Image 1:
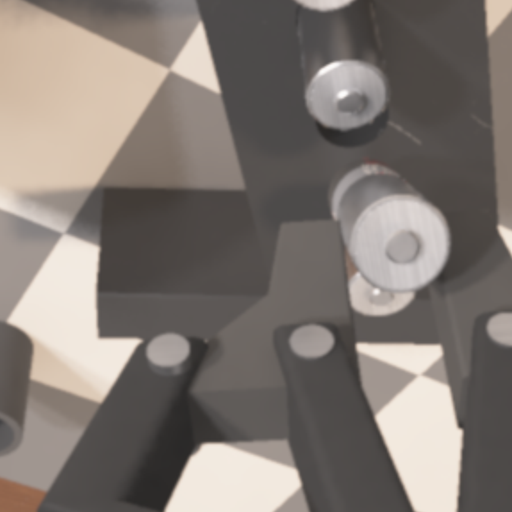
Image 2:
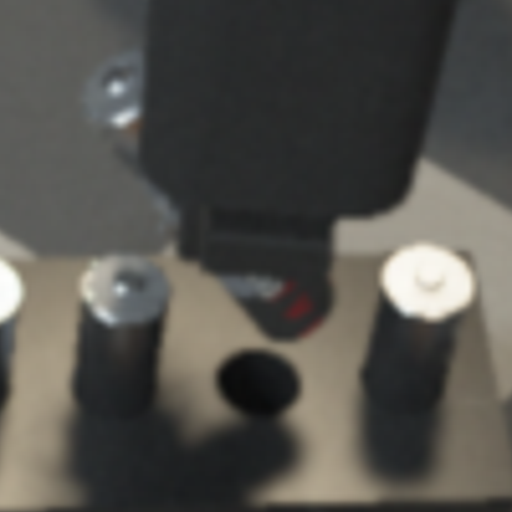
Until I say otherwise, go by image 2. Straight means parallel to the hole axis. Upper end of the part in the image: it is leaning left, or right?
left
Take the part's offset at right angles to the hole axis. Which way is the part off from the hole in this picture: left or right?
right
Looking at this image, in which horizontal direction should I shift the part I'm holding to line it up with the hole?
To the left.
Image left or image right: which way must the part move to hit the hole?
Image left
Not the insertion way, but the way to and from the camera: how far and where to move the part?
0.9 mm closer to the camera
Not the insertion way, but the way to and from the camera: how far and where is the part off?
0.9 mm too far from the camera
